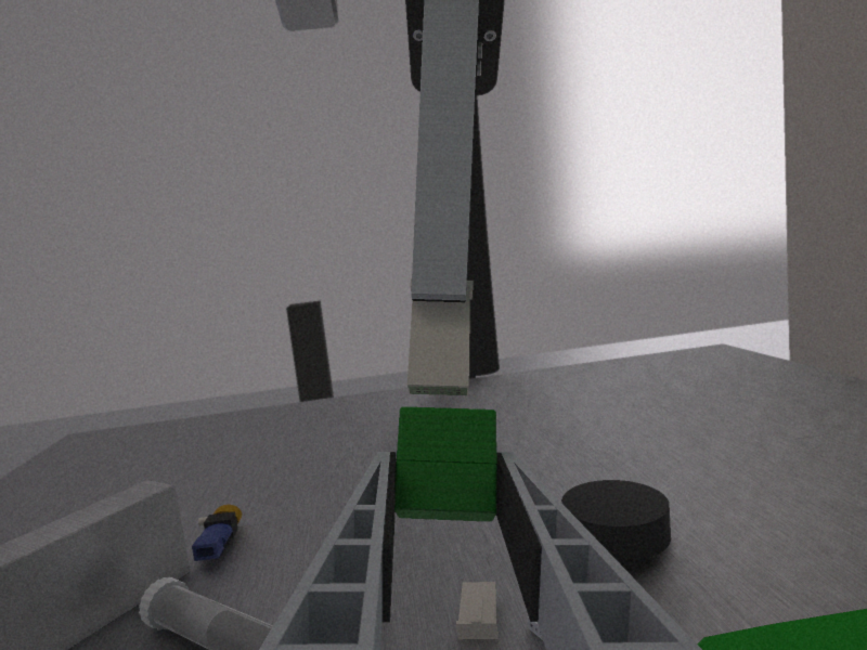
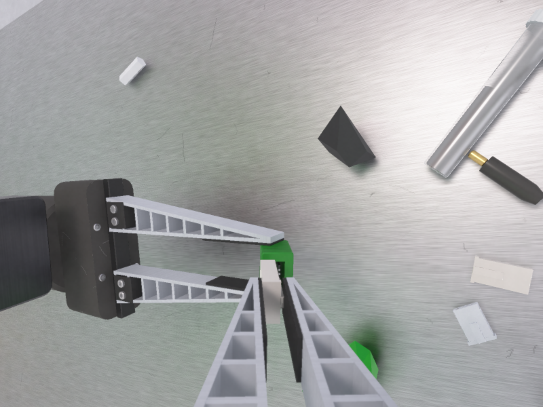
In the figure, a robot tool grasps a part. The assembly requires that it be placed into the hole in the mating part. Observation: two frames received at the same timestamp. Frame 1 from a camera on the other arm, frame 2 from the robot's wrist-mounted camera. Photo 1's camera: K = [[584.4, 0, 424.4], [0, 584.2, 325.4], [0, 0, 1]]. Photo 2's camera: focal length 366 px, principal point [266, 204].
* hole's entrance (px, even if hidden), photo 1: [447, 416]
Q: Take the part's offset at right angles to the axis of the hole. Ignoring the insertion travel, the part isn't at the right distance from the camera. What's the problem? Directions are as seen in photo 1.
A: It's too close to the camera.
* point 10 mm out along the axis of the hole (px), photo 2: [279, 285]
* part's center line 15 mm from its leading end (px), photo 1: [440, 336]
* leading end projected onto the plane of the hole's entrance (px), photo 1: [437, 410]
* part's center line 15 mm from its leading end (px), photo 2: [269, 288]
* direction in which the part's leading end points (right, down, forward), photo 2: [-0.05, -0.15, 0.99]
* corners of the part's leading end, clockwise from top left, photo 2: [260, 259], [274, 259], [274, 291], [259, 291]
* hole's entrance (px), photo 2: [277, 277]
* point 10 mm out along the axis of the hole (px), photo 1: [448, 379]
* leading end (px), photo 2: [267, 275]
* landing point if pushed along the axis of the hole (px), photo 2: [266, 271]
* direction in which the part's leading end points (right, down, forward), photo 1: [-0.04, 0.90, -0.43]
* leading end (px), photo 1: [438, 390]
